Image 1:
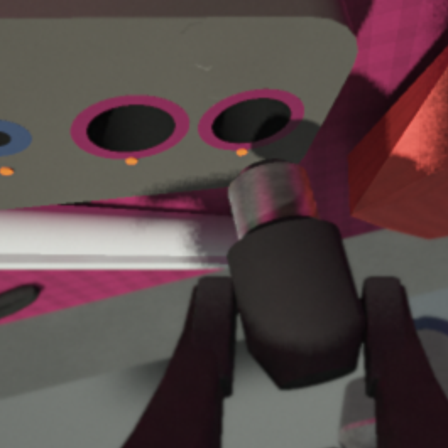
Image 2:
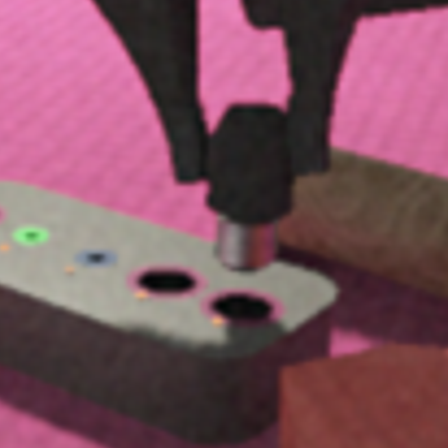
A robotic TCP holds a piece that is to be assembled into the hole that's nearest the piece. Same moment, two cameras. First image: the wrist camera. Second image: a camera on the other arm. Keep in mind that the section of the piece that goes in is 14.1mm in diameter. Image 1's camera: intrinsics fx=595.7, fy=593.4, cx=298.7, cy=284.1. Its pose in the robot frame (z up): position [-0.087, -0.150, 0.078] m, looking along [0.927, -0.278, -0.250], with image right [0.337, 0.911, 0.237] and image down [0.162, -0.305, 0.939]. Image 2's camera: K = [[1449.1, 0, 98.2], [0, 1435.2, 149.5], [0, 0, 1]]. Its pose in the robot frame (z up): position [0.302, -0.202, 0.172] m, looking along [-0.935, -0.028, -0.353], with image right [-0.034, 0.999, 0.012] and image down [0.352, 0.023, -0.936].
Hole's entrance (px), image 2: [241, 307]
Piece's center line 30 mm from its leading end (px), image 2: [253, 138]
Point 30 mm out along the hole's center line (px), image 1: [290, 277]
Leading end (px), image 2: [244, 264]
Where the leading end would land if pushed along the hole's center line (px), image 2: [242, 306]

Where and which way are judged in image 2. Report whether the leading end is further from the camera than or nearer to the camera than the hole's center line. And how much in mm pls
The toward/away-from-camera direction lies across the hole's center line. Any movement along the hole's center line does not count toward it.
0 mm

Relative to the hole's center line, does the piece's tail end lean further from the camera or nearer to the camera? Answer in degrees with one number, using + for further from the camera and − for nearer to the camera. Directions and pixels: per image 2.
3.2

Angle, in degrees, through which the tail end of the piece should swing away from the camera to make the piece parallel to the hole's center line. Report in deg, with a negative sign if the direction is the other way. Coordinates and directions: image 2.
-3.2
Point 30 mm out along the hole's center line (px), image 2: [248, 186]
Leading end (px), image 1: [265, 174]
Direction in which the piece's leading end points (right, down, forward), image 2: [-0.03, 0.95, 0.30]
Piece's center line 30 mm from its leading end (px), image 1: [307, 336]
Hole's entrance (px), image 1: [251, 121]
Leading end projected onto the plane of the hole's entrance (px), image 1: [252, 121]
